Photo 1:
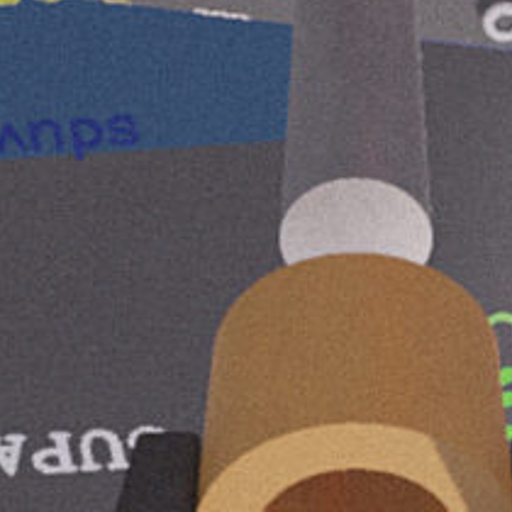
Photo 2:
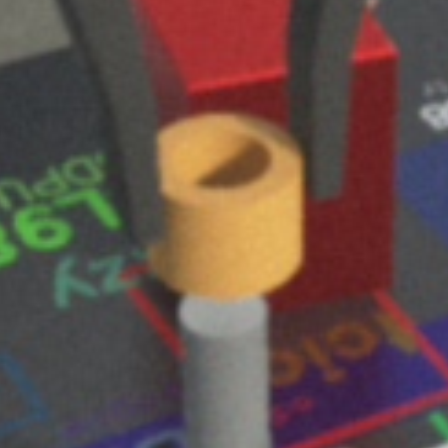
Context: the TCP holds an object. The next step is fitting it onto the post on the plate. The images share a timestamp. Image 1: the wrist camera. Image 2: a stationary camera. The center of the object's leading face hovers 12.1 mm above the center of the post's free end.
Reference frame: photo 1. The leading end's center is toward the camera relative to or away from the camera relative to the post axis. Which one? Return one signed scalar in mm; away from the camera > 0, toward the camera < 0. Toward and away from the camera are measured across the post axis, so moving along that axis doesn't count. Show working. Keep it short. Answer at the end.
Photo 1: leading end at (356, 361), post at (355, 239)
Photo 2: leading end at (225, 252), post at (223, 309)
Let g be the gap along the axis, d the offset away from photo 1's camera, and s the offset to the right in photo 1
s ≈ 0.0 mm
In photo 1 it looks 9.2 mm out along the axis: 0.65 g + 0.76 d = 9.2
In photo 2 it looks 8.4 mm out along the axis: 0.77 g - 0.59 d + 0.22 s = 8.4
Solving: g = 12.2 mm, d = 1.7 mm
Final answer: 1.7
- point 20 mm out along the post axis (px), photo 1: (355, 424)
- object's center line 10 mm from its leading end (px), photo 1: (356, 464)
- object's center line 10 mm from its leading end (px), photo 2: (223, 197)
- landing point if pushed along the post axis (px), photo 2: (227, 316)
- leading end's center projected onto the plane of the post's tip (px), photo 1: (356, 254)
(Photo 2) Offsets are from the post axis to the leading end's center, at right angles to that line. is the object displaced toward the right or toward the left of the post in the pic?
toward the right
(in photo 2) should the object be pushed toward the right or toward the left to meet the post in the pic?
toward the left
